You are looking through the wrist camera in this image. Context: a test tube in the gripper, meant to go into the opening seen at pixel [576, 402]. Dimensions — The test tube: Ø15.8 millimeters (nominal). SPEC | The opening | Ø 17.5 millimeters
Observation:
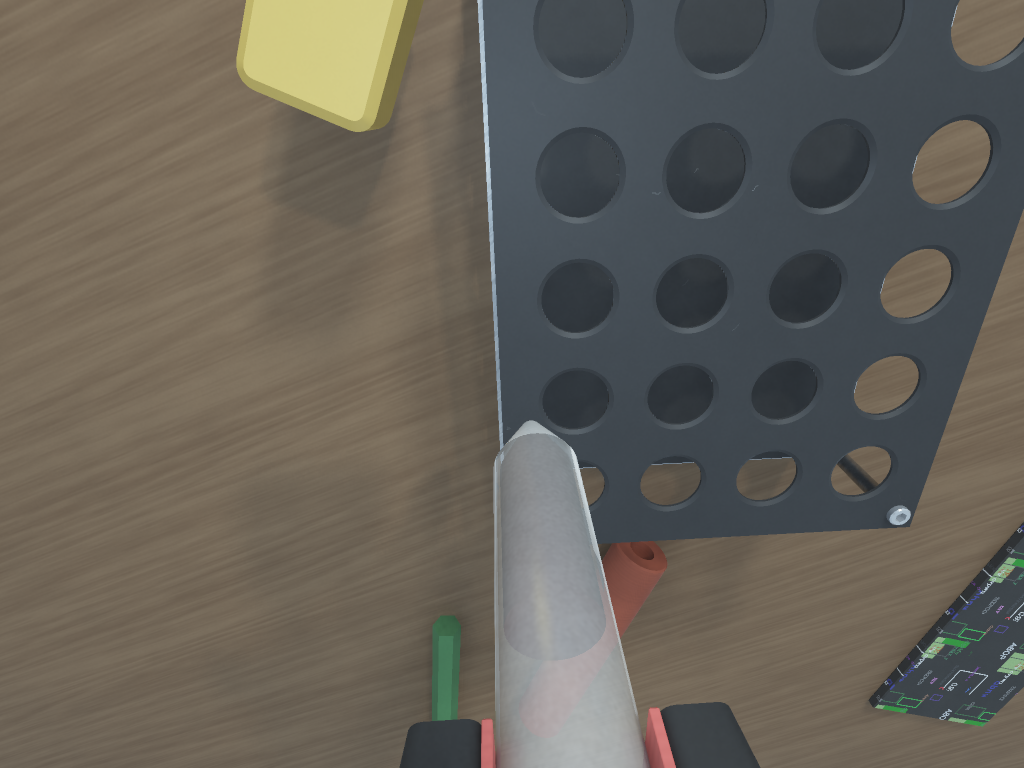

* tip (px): (530, 428)
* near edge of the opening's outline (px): (570, 372)
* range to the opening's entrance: 14.6 cm
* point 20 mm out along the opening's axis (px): (588, 443)
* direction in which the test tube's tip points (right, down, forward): [-0.04, -0.45, 0.89]
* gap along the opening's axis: 27 mm
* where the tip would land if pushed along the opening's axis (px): (523, 373)
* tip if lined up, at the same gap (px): (593, 461)
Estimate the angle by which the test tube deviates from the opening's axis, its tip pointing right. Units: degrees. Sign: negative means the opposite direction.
0
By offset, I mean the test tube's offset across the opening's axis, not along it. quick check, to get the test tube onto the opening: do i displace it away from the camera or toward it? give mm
away from the camera, 11 mm
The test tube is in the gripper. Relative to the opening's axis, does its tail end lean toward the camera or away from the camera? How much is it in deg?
1 degree away
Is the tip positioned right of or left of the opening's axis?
left
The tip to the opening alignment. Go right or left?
right
